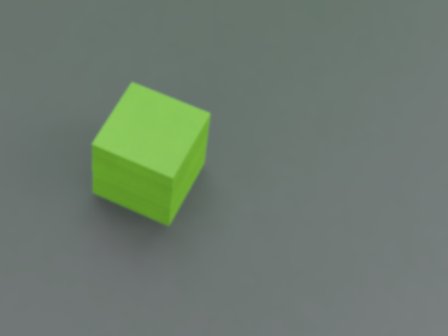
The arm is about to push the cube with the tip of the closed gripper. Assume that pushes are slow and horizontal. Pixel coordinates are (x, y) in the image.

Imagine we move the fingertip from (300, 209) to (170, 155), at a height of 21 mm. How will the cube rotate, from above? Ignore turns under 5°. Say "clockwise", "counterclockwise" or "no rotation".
no rotation
